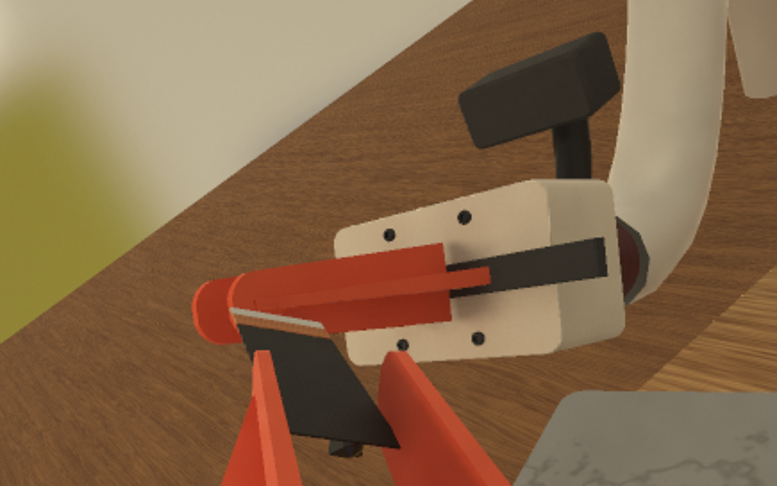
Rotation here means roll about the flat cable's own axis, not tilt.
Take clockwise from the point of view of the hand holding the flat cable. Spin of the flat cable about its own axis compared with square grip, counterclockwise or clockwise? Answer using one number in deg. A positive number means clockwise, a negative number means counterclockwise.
12

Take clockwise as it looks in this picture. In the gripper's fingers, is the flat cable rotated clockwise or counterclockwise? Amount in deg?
Clockwise, 12 deg

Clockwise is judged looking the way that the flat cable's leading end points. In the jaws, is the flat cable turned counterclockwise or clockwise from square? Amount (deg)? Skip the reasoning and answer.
Clockwise, 12 deg

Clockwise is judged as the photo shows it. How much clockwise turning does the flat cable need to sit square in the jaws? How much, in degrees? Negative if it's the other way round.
-12
